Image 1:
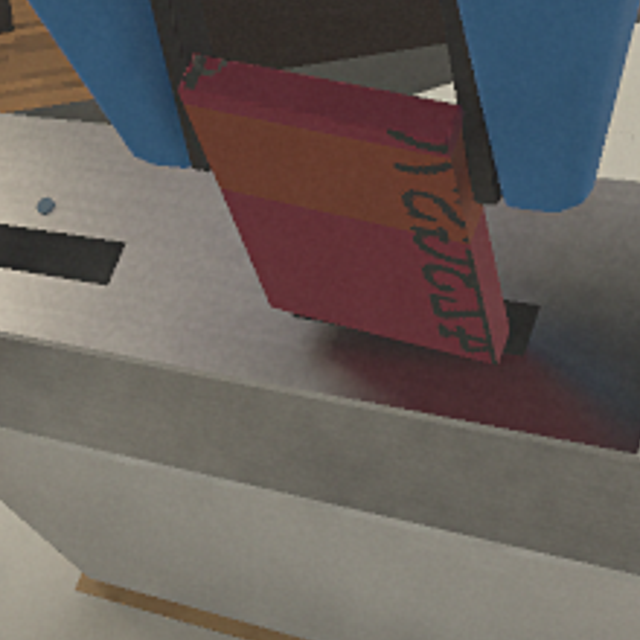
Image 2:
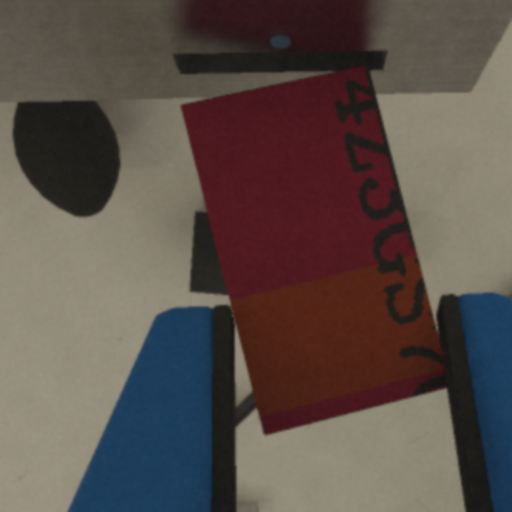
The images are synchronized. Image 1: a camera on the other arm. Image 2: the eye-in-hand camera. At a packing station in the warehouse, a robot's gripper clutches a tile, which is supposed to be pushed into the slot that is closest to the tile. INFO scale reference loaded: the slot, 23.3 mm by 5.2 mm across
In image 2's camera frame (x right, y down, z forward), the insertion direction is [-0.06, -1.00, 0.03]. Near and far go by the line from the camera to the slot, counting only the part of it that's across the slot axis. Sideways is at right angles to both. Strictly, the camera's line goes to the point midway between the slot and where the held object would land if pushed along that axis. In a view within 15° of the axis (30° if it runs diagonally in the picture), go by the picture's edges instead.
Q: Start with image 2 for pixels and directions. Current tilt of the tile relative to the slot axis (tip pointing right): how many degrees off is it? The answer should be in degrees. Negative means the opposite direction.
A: -11

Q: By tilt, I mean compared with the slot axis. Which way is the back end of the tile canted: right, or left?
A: It's canted right.

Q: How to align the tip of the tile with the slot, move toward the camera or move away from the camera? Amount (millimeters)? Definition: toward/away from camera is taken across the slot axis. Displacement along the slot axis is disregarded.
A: 2 mm toward

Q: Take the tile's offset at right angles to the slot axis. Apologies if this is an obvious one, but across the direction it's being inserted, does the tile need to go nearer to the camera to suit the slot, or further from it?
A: nearer

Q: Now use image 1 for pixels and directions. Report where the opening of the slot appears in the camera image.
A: (411, 311)

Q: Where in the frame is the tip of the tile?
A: (387, 319)

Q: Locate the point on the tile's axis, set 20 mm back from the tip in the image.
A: (352, 212)

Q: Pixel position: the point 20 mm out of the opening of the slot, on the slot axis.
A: (337, 198)

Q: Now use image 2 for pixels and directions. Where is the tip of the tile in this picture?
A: (275, 89)

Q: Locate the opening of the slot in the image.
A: (282, 62)

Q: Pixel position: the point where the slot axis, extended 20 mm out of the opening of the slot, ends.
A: (291, 239)

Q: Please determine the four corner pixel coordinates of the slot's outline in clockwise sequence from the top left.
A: (171, 53), (387, 50), (383, 70), (179, 74)

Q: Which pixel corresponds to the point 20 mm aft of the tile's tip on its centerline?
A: (318, 258)

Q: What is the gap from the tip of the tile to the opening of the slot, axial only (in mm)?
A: 2

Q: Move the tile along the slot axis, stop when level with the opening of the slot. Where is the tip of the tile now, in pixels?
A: (274, 71)

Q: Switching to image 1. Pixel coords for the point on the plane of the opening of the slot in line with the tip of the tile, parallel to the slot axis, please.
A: (395, 330)

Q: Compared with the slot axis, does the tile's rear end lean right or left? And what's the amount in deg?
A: 8° right

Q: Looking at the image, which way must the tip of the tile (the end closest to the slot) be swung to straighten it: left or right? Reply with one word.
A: right
